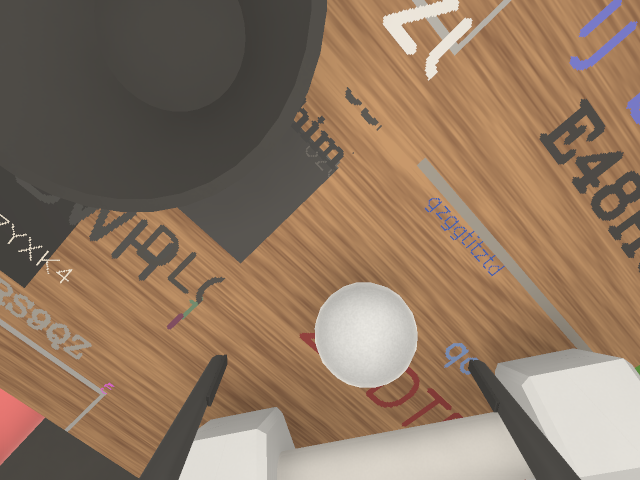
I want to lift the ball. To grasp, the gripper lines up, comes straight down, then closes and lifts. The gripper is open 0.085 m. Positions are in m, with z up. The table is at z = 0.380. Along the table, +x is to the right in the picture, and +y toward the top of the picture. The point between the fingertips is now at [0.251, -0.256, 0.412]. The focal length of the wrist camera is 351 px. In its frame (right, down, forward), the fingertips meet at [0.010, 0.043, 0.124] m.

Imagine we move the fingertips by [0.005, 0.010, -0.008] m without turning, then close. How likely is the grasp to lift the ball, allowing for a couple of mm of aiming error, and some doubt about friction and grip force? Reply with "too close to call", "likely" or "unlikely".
too close to call

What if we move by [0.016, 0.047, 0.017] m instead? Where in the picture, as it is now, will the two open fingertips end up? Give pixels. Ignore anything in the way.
[257, 249] and [578, 255]
